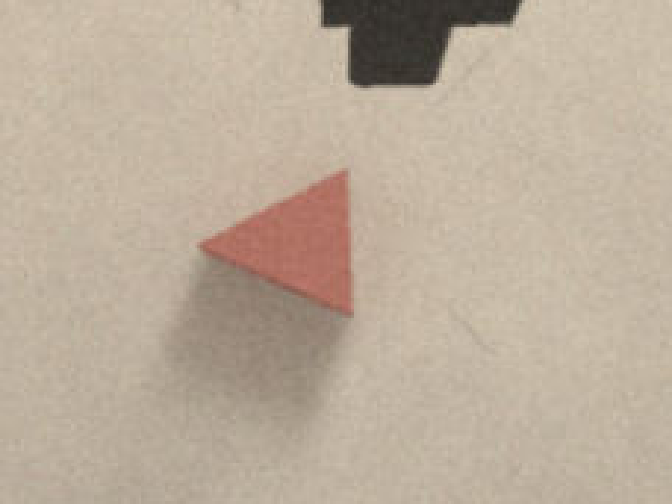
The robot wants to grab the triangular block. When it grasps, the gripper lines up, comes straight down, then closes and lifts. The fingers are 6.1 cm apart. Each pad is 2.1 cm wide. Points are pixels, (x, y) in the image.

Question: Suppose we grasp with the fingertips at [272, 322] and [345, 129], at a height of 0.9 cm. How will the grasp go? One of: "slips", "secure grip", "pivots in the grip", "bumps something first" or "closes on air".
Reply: secure grip
